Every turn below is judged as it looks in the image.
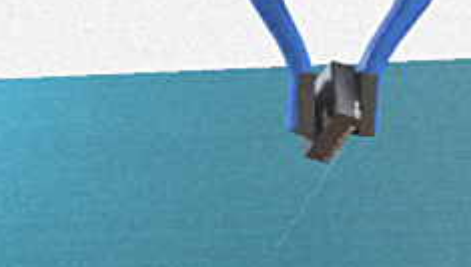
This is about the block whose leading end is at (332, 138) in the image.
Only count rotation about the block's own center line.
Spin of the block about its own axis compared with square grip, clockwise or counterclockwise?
Clockwise
